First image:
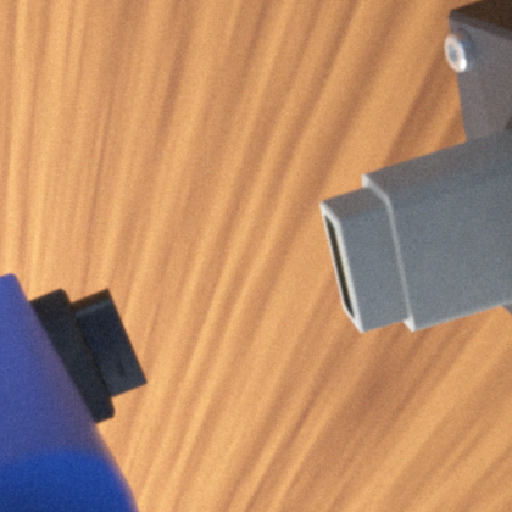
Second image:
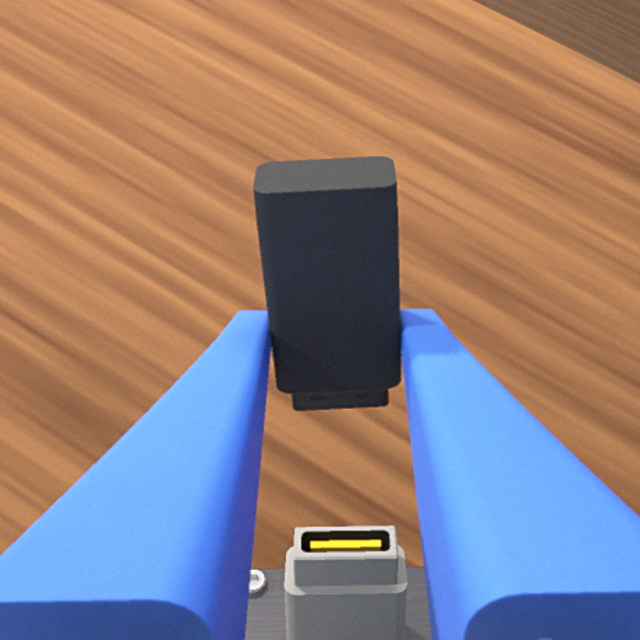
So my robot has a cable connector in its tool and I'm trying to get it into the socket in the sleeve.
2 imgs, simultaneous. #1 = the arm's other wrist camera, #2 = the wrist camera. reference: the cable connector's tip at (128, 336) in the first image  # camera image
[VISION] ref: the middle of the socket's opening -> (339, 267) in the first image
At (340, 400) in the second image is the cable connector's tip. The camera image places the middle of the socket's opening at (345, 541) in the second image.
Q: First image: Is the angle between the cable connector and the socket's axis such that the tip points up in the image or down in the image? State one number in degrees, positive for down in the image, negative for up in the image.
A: -5
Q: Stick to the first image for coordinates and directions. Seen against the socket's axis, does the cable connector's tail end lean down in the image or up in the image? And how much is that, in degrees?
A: down, 5°
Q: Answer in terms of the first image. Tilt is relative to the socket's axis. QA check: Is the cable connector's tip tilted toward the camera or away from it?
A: The tip is tilted 3° away from the camera.
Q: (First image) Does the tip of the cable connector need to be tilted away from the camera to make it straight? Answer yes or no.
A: no
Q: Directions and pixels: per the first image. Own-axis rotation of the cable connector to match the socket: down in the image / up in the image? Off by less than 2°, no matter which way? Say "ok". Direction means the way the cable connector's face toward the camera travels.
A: ok
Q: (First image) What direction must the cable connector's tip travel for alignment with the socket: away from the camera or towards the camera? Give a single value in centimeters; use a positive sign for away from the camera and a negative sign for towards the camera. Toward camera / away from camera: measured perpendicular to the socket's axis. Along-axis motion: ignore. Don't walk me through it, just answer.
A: -0.05
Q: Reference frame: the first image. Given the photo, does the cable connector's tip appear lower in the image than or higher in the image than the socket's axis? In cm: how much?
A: lower, 0.06 cm
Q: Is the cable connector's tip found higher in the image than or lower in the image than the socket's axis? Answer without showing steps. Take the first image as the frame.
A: lower
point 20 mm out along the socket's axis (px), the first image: (218, 304)
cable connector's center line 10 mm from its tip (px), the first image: (72, 358)
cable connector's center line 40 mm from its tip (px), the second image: (327, 216)
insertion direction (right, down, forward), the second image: [0.00, 0.91, 0.40]
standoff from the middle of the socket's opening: 3.56 cm
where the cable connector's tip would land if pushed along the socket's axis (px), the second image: (341, 540)
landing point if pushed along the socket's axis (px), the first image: (340, 271)
